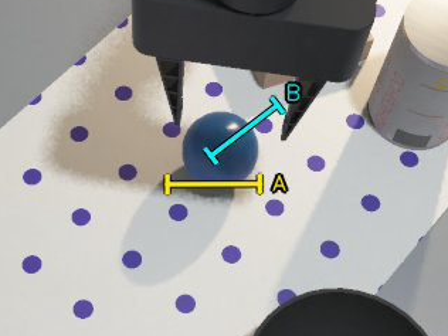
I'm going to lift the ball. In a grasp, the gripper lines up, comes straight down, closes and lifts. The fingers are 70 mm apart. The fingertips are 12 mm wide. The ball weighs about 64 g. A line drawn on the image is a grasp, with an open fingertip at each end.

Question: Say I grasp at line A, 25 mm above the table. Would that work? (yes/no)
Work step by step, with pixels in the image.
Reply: Open fingertips: [167, 184] and [259, 183]
Way in: clear.
The fingers overlap it by 25 mm from their tips.
They only catch its edge, so the first finger pushes it aside.
Answer: no
